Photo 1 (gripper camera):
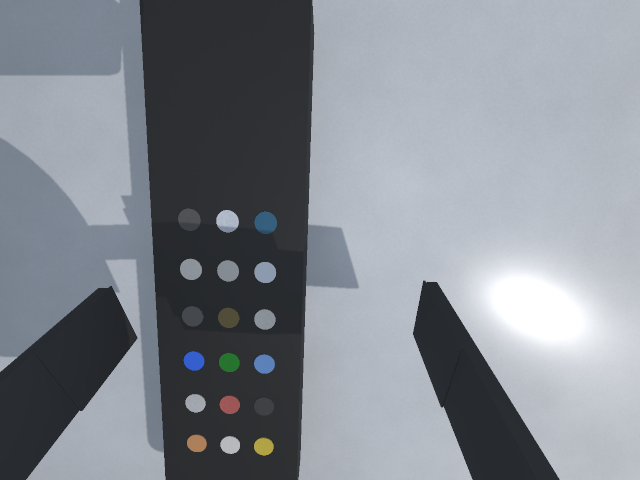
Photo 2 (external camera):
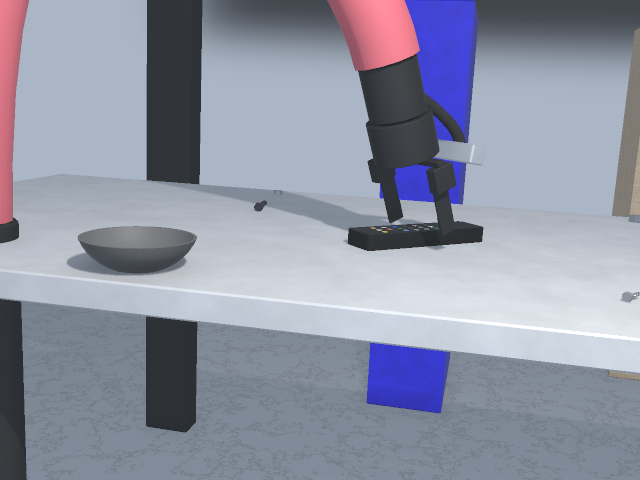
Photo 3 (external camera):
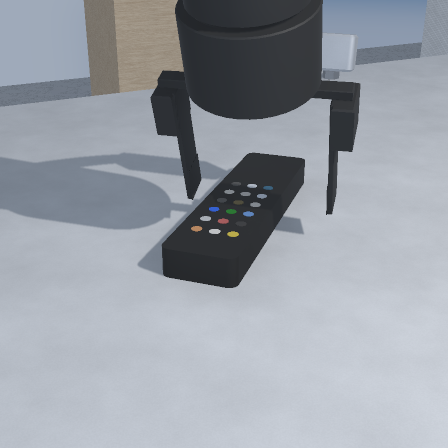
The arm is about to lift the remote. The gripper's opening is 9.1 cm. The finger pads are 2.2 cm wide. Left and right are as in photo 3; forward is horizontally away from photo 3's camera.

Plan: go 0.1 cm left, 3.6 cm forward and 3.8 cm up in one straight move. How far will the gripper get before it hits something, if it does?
All the way
